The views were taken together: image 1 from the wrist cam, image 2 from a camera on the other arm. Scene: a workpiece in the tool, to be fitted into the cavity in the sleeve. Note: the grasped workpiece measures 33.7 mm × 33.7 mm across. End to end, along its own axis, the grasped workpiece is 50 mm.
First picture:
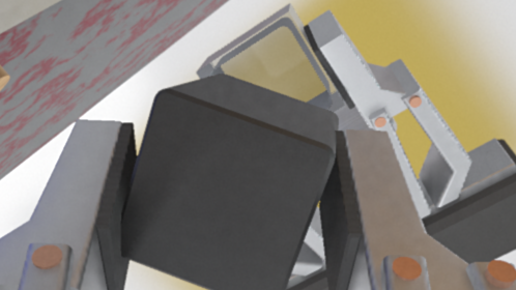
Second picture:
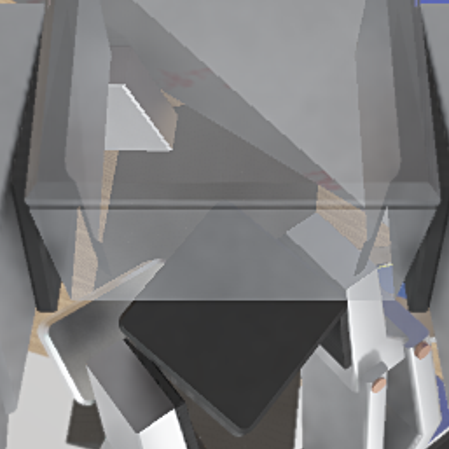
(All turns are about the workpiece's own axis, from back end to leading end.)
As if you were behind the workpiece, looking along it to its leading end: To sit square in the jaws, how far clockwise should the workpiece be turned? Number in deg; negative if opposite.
-16
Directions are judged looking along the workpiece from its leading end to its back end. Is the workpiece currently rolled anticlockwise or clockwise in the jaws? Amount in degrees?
anticlockwise, 16°
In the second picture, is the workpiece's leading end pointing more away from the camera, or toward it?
toward
